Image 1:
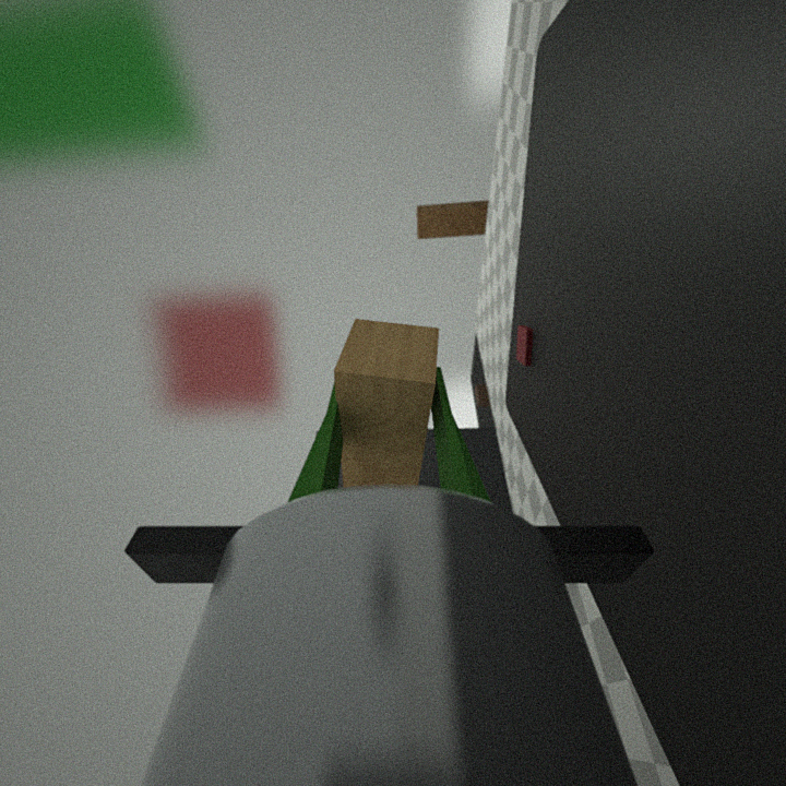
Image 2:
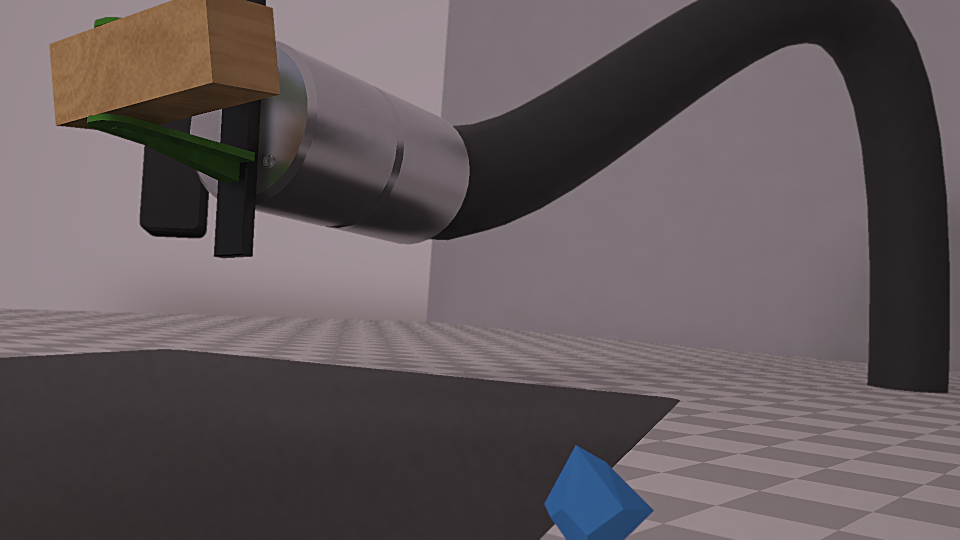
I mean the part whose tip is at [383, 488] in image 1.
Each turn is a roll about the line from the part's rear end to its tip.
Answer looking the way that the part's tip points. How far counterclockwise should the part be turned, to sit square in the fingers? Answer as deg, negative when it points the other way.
8

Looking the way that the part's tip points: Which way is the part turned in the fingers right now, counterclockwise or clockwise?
clockwise

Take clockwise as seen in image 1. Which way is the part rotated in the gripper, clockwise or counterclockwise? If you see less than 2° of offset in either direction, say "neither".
clockwise

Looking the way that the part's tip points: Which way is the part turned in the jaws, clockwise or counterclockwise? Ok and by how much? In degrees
8° clockwise
